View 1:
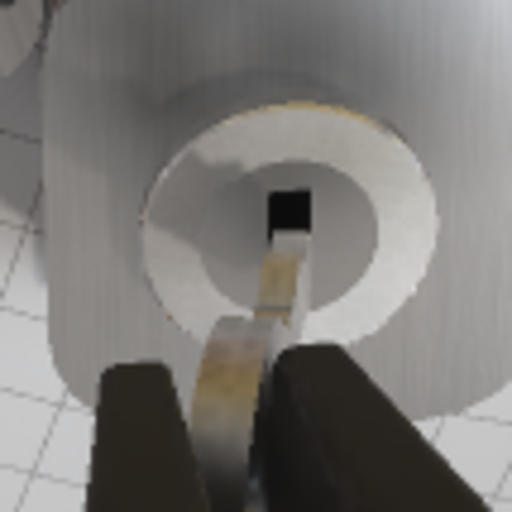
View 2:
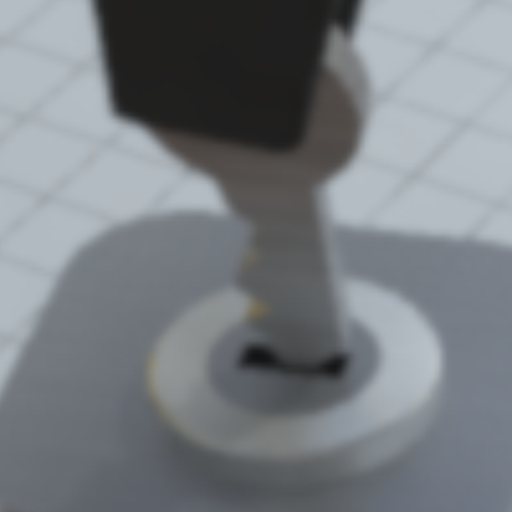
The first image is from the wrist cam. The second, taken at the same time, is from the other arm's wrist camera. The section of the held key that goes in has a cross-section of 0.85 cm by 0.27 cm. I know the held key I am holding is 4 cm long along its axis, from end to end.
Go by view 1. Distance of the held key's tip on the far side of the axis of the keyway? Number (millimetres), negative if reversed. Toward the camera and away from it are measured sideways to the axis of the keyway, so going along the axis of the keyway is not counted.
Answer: 0.7

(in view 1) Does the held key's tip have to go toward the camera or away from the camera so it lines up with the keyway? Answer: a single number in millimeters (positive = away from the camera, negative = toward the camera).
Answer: -0.7

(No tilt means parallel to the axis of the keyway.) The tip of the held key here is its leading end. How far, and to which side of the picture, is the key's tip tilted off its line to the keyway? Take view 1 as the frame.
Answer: 10° to the right

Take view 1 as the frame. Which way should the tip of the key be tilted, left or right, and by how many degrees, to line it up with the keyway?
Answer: Left, 10 degrees
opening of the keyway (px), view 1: (289, 240)
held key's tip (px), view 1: (296, 248)
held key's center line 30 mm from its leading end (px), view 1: (237, 449)
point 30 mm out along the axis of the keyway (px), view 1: (316, 439)
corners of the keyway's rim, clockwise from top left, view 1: (269, 191), (311, 188), (308, 287), (267, 289)
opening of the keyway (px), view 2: (293, 361)
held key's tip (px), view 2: (302, 353)
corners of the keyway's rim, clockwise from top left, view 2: (245, 342), (352, 354), (342, 379), (234, 367)
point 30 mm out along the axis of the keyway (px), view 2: (261, 61)
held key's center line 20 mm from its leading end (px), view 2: (269, 187)
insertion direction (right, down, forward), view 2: [0.01, 0.75, 0.66]
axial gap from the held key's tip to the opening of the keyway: 0.4 mm
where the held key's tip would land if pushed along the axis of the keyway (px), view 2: (302, 357)
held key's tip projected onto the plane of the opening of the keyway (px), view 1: (296, 246)

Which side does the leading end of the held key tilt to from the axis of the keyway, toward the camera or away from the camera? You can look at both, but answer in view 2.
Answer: away

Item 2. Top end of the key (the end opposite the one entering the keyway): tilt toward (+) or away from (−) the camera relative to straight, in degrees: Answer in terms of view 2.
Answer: 10°

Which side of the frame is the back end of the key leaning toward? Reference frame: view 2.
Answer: Left
